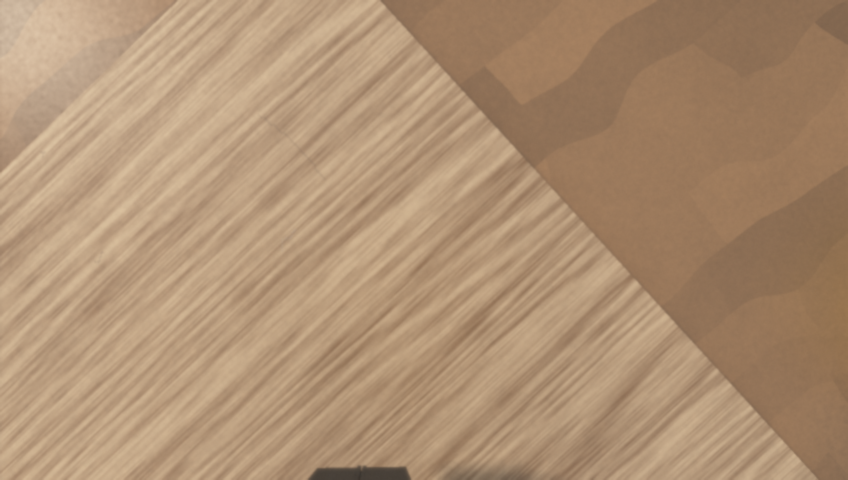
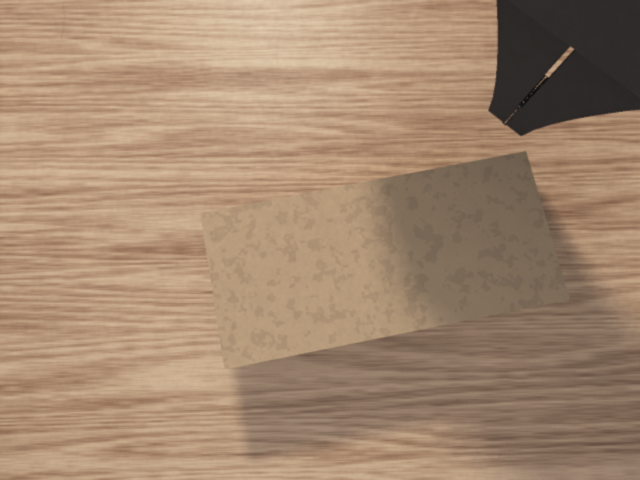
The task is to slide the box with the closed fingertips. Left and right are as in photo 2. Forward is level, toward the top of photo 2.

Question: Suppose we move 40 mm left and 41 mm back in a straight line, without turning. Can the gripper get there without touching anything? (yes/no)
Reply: no
